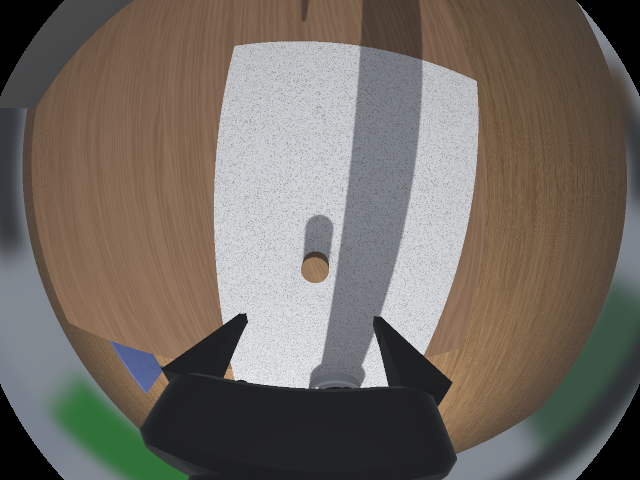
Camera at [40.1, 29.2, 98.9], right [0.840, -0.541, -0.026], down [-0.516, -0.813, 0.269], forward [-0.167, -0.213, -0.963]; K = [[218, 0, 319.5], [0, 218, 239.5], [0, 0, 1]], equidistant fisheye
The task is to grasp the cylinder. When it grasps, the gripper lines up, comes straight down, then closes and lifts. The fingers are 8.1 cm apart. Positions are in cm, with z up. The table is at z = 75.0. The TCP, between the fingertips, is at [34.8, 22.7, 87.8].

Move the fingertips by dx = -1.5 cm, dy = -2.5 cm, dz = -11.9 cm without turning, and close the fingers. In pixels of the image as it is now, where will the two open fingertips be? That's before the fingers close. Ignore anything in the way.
[283, 279] and [351, 279]

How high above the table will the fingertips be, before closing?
0.9 cm

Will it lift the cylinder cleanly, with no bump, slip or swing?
No
